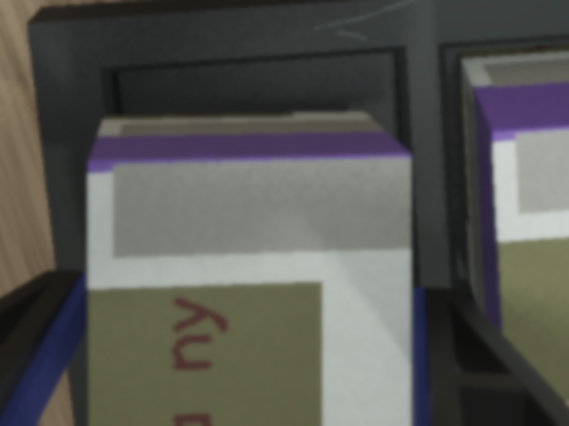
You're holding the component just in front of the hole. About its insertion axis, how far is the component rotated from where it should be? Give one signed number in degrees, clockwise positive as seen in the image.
+5°

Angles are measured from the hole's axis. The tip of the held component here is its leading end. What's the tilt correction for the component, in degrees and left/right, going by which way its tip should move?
5° right

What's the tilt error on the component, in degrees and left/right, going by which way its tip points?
5° left

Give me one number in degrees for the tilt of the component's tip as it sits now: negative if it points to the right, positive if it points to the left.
+5°

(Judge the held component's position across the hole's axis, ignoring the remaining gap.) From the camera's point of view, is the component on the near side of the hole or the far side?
The far side.

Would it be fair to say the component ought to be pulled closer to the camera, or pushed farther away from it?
pulled

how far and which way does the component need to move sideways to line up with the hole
3 mm right

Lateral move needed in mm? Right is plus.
3 mm

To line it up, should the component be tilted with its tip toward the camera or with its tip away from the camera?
Tilt it 12° with its tip toward the camera.

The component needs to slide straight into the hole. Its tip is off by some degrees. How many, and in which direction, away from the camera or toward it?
12 degrees, away from the camera.

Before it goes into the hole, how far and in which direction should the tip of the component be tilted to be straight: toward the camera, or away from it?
12° toward the camera
